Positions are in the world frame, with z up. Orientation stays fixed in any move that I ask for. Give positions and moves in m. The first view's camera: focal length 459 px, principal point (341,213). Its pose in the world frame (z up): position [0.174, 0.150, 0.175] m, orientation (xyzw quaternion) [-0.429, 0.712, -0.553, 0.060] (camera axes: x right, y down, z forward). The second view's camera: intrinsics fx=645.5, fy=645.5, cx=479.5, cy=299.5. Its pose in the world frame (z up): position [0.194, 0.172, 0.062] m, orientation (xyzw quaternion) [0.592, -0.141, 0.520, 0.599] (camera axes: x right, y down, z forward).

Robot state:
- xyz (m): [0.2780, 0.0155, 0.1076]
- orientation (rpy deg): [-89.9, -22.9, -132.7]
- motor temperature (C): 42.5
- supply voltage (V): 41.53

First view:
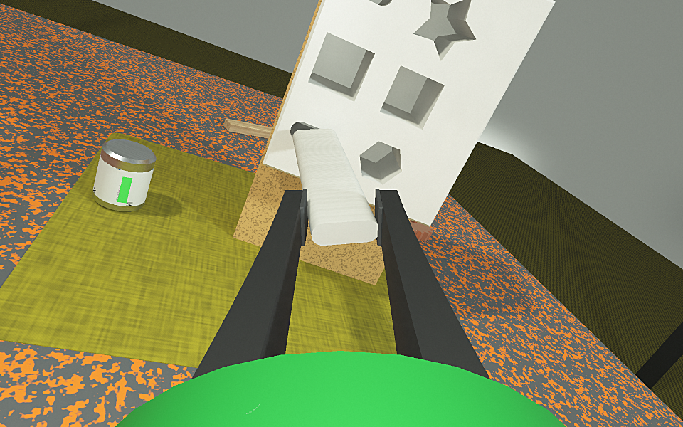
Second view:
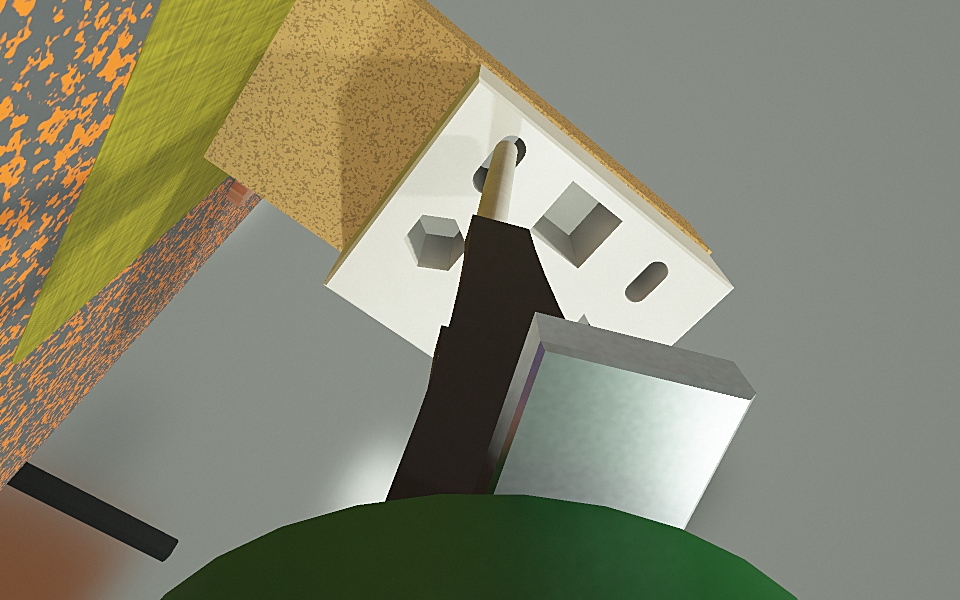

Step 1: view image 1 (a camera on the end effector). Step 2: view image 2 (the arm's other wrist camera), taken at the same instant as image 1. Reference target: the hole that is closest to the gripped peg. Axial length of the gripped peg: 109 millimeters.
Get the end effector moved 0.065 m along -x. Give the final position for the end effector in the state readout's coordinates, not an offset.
[0.2130, 0.0155, 0.1076]

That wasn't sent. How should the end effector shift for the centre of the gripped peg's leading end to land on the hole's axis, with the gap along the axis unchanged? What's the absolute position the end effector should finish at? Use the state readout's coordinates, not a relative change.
[0.2783, 0.0159, 0.1066]
